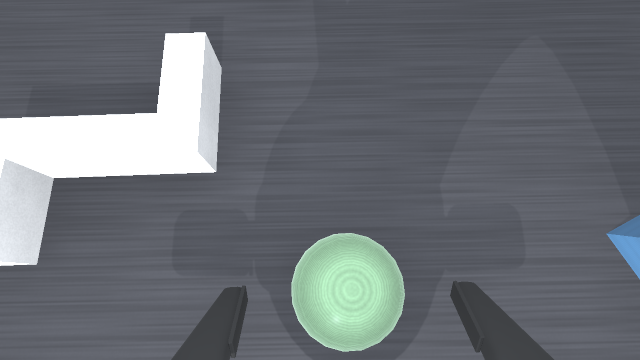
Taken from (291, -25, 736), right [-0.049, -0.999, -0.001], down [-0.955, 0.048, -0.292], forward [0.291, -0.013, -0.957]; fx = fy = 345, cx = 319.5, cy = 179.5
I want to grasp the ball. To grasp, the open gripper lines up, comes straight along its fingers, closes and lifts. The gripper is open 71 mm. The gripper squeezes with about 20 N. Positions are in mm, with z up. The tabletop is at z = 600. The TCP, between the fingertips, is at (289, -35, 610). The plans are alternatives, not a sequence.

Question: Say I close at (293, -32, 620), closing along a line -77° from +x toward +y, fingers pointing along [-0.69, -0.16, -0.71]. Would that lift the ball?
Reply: Yes

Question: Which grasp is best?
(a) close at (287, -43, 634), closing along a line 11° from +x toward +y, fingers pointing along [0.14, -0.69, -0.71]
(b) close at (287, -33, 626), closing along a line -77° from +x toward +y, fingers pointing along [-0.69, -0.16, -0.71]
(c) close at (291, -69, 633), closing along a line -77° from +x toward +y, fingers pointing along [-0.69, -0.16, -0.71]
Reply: (b)

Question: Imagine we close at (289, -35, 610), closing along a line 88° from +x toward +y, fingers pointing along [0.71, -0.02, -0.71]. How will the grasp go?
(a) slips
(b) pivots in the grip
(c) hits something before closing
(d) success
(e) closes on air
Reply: d

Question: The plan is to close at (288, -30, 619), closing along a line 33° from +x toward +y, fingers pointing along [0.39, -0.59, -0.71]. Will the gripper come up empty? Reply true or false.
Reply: false

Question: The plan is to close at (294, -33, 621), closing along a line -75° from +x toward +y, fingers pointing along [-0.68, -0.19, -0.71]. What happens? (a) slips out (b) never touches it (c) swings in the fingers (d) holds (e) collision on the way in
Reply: d

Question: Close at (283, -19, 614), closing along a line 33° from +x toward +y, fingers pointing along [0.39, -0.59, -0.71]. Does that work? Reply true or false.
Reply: false

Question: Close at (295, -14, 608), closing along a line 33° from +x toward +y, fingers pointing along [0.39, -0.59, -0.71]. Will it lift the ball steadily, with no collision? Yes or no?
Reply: No

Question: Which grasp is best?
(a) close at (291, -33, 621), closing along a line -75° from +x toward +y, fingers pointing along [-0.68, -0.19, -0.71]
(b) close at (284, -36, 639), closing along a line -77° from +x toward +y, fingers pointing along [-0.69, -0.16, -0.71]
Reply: (a)
